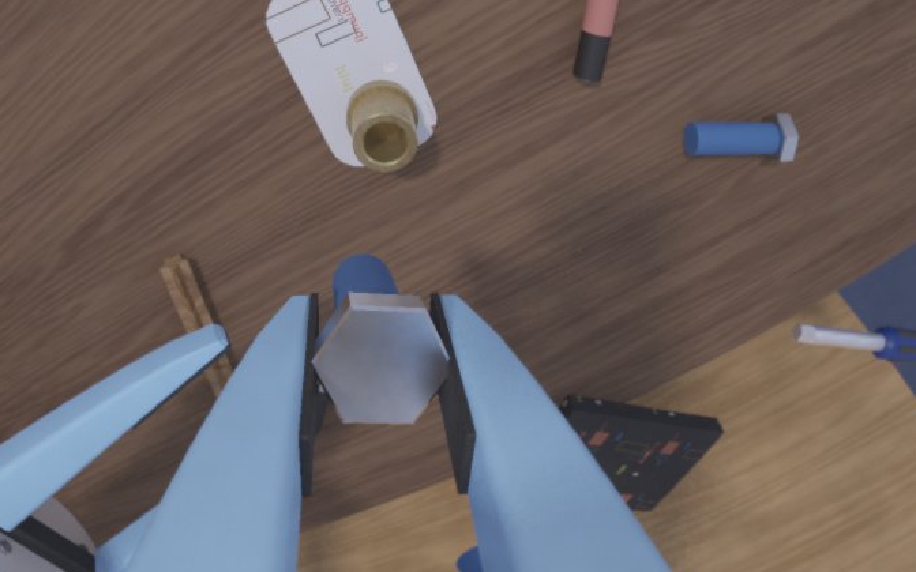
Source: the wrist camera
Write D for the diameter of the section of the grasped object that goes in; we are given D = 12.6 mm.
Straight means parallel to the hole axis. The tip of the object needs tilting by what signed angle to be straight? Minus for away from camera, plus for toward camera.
+21°

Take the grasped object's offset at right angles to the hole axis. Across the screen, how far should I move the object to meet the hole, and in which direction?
9 mm to the right

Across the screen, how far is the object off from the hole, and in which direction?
9 mm to the left

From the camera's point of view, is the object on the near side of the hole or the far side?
The near side.

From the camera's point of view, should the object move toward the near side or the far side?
Toward the far side.

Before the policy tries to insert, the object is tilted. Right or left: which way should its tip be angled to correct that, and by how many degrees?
Right, 4 degrees

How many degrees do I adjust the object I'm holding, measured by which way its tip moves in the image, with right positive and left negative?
4°
